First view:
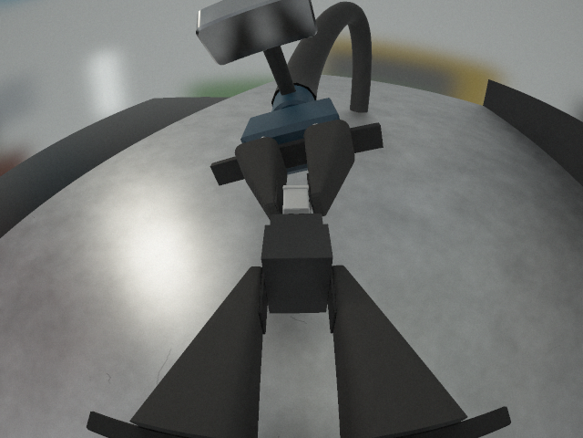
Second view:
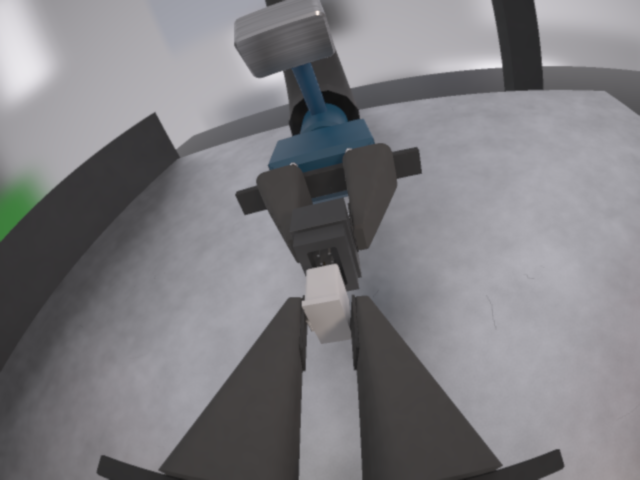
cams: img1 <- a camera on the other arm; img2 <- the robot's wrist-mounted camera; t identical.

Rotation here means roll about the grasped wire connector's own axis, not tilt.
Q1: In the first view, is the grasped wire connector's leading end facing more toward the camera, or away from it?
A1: Toward

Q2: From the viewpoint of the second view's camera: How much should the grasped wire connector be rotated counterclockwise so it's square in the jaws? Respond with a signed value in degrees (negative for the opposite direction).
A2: -13.8
